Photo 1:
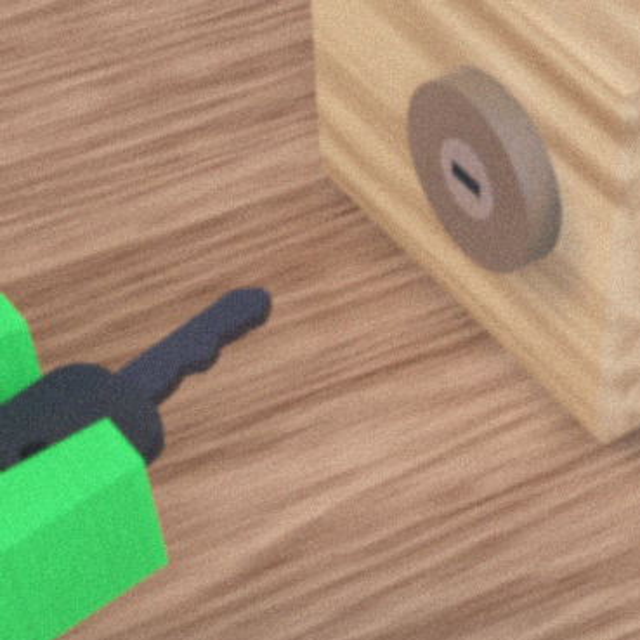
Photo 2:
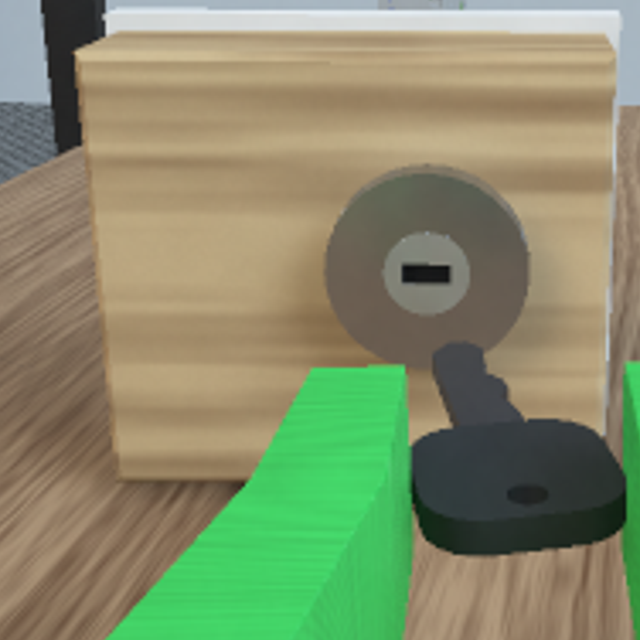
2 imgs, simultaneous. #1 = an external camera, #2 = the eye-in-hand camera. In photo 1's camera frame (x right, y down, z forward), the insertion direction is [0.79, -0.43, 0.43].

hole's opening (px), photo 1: x=466, y=179
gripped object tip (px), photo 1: x=266, y=297
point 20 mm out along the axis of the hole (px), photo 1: x=355, y=231
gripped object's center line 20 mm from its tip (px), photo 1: x=158, y=375
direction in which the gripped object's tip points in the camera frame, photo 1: [0.66, -0.55, 0.51]
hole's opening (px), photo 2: x=426, y=274
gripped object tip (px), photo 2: x=457, y=352
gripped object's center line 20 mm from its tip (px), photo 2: x=487, y=420
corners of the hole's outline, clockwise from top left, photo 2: x=402, y=264, x=451, y=264, x=451, y=283, x=402, y=283
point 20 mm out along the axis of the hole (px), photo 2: x=418, y=318
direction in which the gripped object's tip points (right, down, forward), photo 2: [-0.18, -0.33, 0.93]
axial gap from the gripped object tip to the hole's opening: 38.9 mm
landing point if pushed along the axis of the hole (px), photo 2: x=466, y=259
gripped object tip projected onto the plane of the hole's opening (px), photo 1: x=490, y=189
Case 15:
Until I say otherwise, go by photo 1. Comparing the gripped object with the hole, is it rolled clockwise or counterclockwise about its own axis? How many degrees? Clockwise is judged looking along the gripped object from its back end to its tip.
1 deg counterclockwise
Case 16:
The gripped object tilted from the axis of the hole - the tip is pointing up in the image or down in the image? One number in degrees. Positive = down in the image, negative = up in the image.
-9
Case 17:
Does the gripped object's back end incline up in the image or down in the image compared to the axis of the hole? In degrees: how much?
9 deg down
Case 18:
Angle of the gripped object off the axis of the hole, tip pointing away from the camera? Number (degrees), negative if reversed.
+7
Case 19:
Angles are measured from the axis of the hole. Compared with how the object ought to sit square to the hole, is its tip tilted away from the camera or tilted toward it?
Away from the camera
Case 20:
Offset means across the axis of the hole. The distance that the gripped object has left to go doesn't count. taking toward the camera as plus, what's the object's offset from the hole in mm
+5.7 mm
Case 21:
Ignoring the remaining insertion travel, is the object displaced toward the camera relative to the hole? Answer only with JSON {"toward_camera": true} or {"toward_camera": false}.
{"toward_camera": true}
